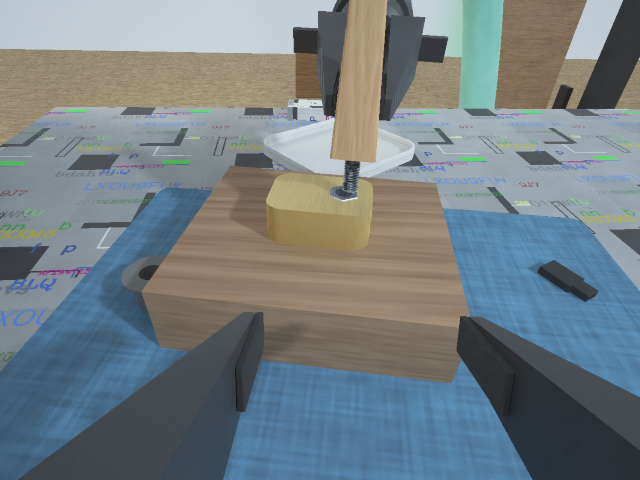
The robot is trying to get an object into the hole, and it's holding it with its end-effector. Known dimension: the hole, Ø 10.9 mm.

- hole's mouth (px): (343, 192)
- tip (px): (349, 190)
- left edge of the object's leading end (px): (342, 189)
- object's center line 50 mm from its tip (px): (358, 105)
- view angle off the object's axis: 71°
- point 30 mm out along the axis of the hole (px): (347, 147)
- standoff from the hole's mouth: 0.0029 m
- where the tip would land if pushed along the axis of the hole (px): (349, 194)
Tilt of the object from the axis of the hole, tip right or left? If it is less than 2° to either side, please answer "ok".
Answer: ok
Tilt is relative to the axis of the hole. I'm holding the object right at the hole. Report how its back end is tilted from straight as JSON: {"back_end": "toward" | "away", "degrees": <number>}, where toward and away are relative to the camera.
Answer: {"back_end": "away", "degrees": 10}
